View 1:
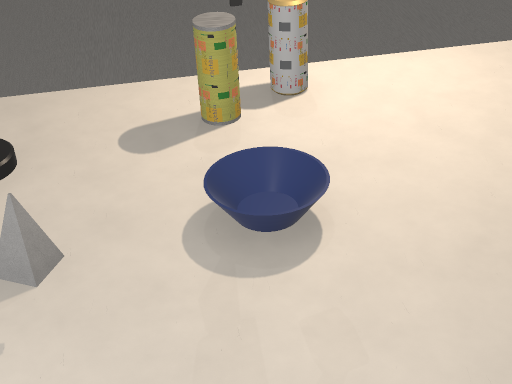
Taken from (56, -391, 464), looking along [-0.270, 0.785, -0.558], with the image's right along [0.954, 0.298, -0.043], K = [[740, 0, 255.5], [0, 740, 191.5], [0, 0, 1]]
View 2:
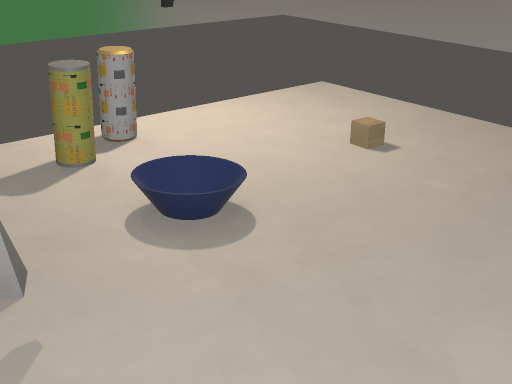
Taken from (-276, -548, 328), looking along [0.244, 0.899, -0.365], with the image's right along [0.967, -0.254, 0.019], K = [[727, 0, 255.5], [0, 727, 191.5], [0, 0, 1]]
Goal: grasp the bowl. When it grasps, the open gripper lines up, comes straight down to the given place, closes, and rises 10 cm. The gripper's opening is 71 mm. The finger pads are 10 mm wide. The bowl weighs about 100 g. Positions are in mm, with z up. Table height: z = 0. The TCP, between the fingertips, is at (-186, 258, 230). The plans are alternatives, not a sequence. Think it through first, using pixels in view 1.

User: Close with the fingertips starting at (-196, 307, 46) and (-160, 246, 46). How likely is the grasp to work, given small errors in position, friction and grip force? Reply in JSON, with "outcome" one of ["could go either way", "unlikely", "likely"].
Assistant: Open fingertips: (243, 133) and (257, 165)
Their height above the table: 46 mm
Way in: clear.
Between the pads: nothing. They close 4 mm short of it.
Answer: {"outcome": "unlikely"}

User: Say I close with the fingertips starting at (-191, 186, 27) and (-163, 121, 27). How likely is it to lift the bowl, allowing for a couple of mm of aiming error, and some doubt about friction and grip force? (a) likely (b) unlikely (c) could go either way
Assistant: Open fingertips: (212, 206) and (216, 249)
Their height above the table: 27 mm
Way in: a finger hits the bowl at (207, 194).
Answer: b
